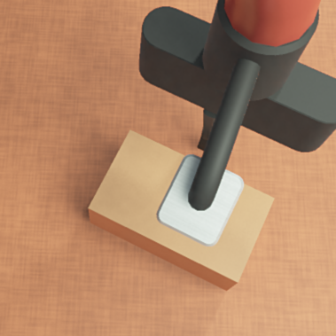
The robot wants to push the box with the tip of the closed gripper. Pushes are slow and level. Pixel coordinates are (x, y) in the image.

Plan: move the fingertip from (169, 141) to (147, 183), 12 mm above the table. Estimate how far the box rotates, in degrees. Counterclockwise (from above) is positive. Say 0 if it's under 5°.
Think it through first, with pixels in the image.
In the image, it goes mostly down.
The center of mass is at (178, 210). Projected to the push's height, it's at (177, 214).
The push's line passes left of the center of mass.
Pushing down, left of the center of mass, turns it counterclockwise.
Answer: 18
